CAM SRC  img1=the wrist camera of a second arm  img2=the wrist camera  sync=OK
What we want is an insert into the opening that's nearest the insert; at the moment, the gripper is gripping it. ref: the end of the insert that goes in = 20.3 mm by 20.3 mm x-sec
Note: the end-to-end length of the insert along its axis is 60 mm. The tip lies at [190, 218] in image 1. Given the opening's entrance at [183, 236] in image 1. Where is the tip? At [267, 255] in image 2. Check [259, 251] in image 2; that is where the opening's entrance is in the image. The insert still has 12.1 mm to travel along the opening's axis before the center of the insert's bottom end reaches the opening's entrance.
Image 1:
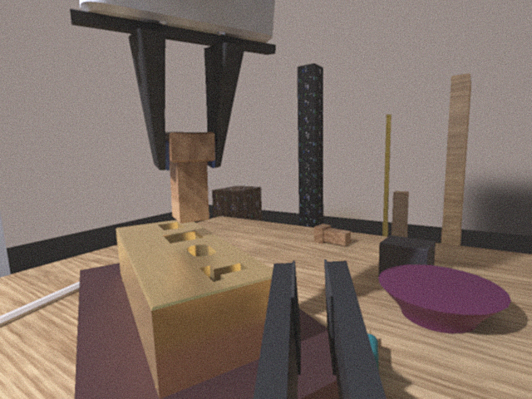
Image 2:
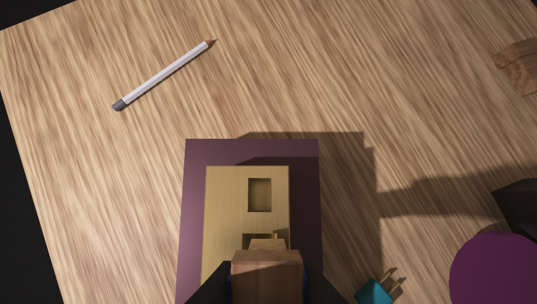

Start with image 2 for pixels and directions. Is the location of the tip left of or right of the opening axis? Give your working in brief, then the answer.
Tip at [267, 255], opening at [259, 251]
Gap along the axis ≈ 12.1 mm
Pushed straight in, it lands at [267, 251]
Its miss has a component of 8.5 px right
Scale that way ≈ 1.48 px/mm
Offset = 8.5 / 1.48 = 5.7 mm
Answer: Right
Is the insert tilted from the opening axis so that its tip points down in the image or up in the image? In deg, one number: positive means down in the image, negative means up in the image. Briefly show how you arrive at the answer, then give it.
Tip at [267, 255]
50 mm back along its center line: [267, 289]
If it were straight, that would be at [266, 281]
The difference has a component of 8.5 px down in the image
At about 2.56 px/mm, that's 8.5 / 2.56 = 3.3 mm
Its back end leans asin(3.3 / 50) = 4° that way, so its tip points up in the image
Answer: -4
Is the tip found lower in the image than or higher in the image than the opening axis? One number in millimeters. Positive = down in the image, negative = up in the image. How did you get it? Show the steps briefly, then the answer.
Tip at [267, 255], opening at [259, 251]
Gap along the axis ≈ 12.1 mm
Pushed straight in, it lands at [267, 251]
Its miss has a component of 0.7 px up in the image
Scale that way ≈ 1.57 px/mm
Offset = 0.7 / 1.57 = 0.4 mm
Answer: -0.4
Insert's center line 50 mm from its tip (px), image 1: [187, 147]
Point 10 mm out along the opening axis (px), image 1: [182, 222]
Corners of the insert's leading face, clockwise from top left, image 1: [173, 217], [199, 213], [207, 219], [180, 223]
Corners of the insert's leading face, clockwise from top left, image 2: [252, 239], [282, 239], [282, 270], [252, 270]
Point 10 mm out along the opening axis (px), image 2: [258, 255]
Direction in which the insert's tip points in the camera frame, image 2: [0.00, 0.13, 0.99]
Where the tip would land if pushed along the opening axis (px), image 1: [191, 234]
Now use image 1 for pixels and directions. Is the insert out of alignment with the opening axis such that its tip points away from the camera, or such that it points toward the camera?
Away
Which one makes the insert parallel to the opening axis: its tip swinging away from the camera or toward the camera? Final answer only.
Toward
